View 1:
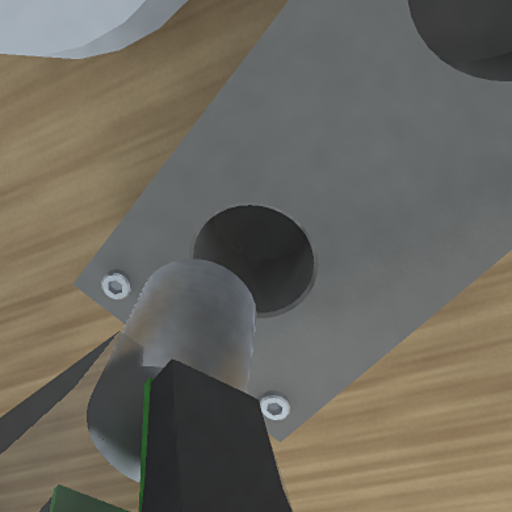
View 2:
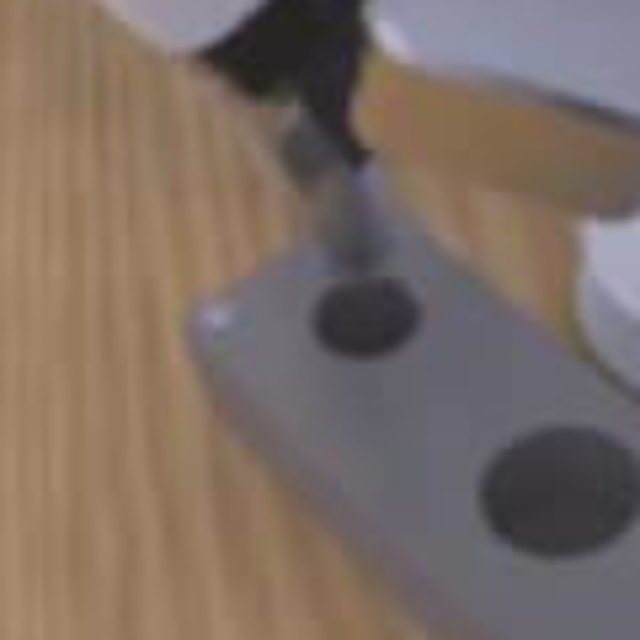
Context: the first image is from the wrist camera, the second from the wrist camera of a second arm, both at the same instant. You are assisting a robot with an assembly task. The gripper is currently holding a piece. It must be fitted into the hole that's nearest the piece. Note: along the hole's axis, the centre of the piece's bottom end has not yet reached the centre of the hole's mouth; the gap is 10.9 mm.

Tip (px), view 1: (198, 308)
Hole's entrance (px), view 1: (251, 262)
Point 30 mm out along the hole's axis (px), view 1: (220, 399)
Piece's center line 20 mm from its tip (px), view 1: (165, 416)
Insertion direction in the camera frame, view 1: [0.24, -0.34, 0.91]
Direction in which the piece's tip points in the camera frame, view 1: [0.22, -0.37, 0.90]
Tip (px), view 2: (356, 241)
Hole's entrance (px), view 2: (367, 315)
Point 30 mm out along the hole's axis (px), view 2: (335, 181)
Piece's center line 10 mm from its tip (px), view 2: (344, 197)
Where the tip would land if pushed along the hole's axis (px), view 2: (367, 287)
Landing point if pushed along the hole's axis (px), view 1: (211, 270)
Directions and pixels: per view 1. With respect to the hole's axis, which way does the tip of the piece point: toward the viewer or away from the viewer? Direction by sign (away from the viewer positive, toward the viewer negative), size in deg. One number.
-1
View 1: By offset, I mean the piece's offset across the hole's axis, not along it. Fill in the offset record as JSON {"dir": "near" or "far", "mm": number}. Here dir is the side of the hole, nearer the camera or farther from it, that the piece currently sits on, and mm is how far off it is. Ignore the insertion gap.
{"dir": "far", "mm": 3}
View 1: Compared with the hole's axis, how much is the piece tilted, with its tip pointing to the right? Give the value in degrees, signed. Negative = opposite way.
-2
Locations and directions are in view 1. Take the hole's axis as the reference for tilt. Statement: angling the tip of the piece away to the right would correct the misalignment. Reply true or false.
true
